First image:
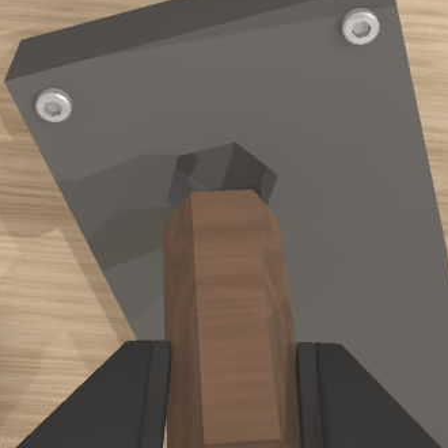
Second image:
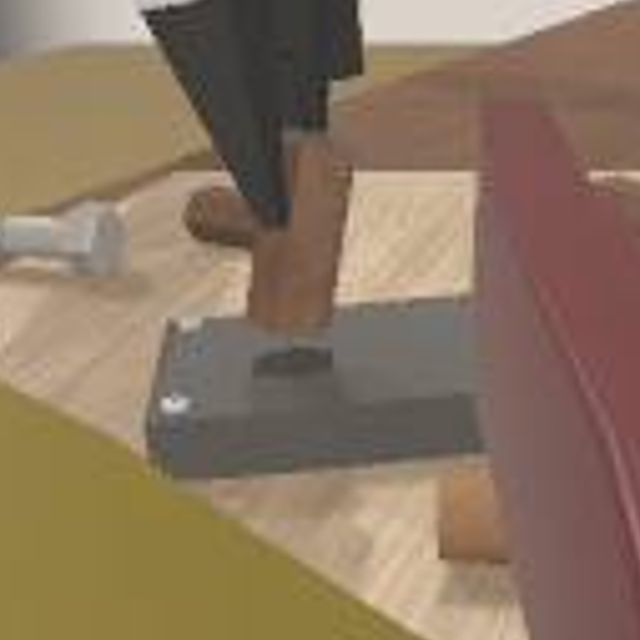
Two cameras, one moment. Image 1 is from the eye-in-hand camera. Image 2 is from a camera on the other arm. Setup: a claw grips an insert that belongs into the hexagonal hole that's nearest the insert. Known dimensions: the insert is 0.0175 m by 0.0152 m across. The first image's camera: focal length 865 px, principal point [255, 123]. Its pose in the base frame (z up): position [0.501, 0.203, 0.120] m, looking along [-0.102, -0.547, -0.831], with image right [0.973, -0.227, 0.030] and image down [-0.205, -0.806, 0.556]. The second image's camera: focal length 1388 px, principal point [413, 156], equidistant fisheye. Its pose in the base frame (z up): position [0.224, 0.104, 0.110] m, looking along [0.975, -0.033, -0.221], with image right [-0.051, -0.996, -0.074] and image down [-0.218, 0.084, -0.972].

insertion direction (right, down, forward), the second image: [0.07, 0.97, 0.22]
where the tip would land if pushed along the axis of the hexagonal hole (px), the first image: [221, 187]
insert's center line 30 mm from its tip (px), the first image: [236, 415]
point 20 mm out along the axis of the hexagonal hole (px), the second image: [282, 265]
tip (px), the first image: [221, 222]
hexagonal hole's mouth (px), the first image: [221, 188]
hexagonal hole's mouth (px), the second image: [293, 362]
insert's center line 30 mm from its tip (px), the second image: [309, 173]
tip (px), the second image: [287, 321]
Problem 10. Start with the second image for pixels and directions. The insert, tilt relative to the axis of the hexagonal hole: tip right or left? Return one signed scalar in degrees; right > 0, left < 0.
-13
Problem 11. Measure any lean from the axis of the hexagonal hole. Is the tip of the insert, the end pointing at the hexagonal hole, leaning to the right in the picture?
No
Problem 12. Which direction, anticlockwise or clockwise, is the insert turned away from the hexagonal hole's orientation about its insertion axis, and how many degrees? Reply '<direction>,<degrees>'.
clockwise,17
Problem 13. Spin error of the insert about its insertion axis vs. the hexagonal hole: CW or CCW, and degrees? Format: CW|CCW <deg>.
CW 17
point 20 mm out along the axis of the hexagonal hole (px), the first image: [221, 277]
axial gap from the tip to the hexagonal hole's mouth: 0.009 m
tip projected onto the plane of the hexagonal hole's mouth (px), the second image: [292, 362]
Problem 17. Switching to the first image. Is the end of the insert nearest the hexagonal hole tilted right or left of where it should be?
left
